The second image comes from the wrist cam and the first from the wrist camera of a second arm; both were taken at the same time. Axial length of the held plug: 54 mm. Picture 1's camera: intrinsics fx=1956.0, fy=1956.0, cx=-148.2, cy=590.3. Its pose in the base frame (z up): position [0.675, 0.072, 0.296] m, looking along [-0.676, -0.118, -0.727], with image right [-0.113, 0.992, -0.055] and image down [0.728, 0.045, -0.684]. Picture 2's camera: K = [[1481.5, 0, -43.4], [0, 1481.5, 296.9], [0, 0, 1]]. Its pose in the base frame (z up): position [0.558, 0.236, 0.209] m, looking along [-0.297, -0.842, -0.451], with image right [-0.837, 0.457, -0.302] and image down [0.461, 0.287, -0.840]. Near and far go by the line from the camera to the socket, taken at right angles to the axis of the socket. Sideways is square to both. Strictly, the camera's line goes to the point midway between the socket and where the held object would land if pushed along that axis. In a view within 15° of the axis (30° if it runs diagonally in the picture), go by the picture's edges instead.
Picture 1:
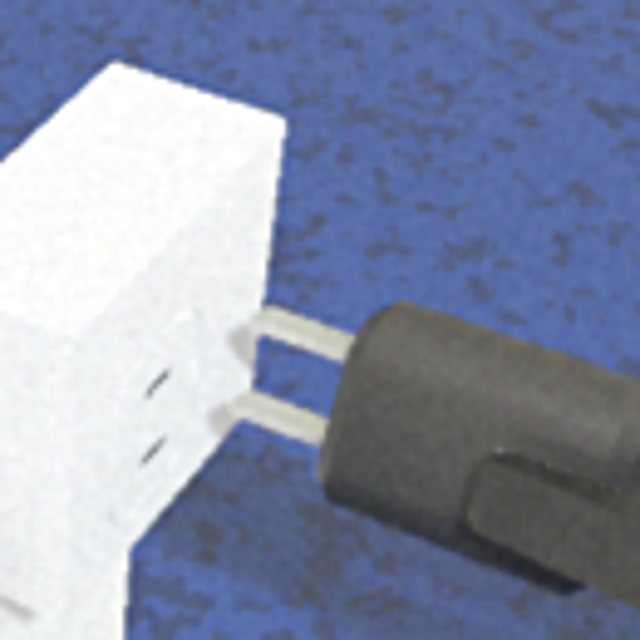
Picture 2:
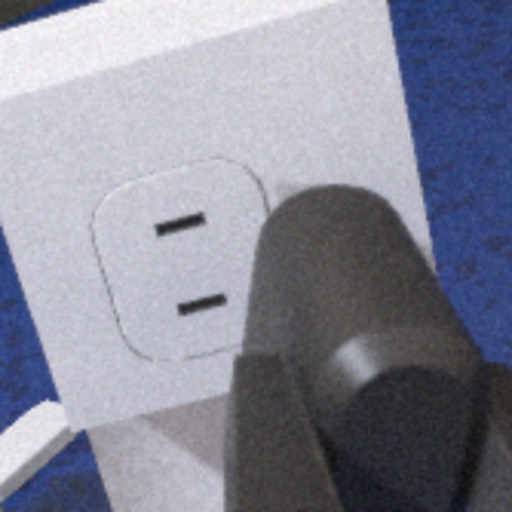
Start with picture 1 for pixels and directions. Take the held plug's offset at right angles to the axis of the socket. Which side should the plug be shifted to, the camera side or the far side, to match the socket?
The camera side, 7.1 mm.

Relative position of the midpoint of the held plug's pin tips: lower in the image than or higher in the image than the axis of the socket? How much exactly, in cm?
higher, 1.23 cm

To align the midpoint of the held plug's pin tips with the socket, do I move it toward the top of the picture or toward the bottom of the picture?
down

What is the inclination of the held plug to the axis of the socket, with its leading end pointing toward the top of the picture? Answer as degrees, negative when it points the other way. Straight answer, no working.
-1

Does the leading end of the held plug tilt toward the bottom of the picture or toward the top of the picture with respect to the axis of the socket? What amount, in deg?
down, 1 degree

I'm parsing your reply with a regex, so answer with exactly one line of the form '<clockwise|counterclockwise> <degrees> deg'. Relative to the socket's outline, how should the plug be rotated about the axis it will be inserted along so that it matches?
counterclockwise 19 deg

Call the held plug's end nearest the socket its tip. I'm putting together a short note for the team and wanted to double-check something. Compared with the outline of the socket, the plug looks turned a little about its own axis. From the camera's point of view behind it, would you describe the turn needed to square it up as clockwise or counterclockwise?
Counterclockwise

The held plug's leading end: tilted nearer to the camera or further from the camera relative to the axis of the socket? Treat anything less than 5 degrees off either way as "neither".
neither

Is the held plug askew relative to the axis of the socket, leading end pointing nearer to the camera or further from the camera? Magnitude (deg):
further, 1 degree
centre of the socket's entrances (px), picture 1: [154, 418]
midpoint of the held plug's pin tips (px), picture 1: [244, 357]
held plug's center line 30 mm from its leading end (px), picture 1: [448, 433]
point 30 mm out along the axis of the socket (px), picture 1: [354, 500]
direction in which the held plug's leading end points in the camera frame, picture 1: [-0.81, -0.39, 0.45]
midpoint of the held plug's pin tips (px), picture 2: [293, 232]
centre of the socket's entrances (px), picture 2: [191, 265]
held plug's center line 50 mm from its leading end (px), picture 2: [385, 447]
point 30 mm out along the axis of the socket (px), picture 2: [223, 382]
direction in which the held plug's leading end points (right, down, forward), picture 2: [0.02, -0.46, 0.89]
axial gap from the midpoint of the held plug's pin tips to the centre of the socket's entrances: 0.62 cm
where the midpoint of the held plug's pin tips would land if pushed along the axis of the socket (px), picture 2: [284, 212]
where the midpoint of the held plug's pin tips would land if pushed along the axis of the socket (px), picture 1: [205, 342]

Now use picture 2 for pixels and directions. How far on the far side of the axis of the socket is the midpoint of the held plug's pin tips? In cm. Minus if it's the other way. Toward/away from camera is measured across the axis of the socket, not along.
-0.30
